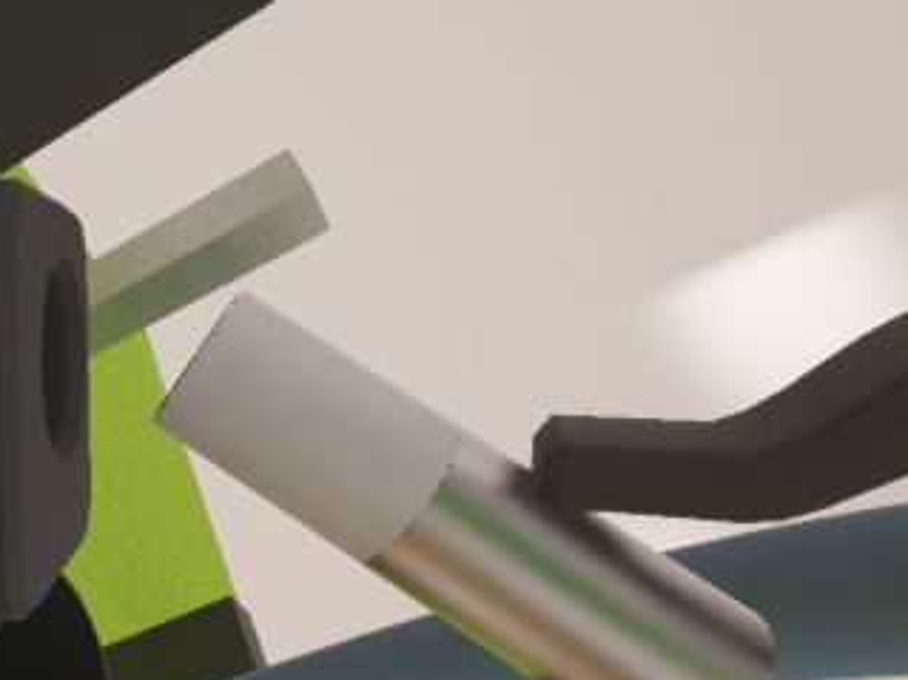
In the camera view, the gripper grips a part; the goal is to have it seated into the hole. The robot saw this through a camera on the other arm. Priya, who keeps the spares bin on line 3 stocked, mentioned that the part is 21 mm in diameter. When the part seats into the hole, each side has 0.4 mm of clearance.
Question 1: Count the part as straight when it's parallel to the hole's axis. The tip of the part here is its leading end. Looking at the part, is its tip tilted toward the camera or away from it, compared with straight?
toward
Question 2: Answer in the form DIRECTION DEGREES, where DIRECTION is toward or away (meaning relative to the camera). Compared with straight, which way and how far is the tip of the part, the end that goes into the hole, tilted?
toward 2.0
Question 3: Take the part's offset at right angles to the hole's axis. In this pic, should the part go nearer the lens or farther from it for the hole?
Nearer
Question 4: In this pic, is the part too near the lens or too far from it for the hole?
Too far
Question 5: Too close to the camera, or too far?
Too far.
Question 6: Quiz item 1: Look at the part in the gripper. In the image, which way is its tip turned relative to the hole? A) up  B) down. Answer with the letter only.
A
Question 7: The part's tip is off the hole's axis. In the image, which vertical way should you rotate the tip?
Down
